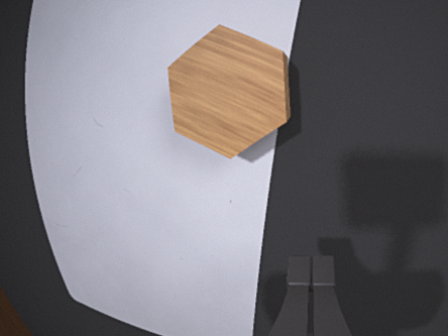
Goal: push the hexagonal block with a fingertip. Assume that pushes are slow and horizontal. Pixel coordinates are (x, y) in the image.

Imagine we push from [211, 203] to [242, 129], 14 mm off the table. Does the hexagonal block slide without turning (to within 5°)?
No.
